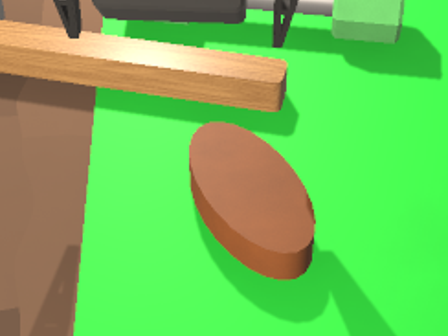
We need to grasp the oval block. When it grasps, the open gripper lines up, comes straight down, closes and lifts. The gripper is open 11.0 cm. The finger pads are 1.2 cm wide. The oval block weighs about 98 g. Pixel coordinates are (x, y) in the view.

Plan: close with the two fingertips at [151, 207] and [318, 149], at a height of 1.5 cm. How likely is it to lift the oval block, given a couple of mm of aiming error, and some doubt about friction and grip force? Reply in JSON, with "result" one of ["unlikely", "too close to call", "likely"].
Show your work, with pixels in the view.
Way in: clear.
The fingers overlap it by 0.6 cm from their tips.
Width at the pads: 5.5 cm
Once gripped, the pads press on it about 5° from head-on.
Weight: about 98 g
Center of mass: [249, 196], 1.3 cm horizontally from the middle of where it's gripped
The pads can hold that.
Answer: {"result": "likely"}
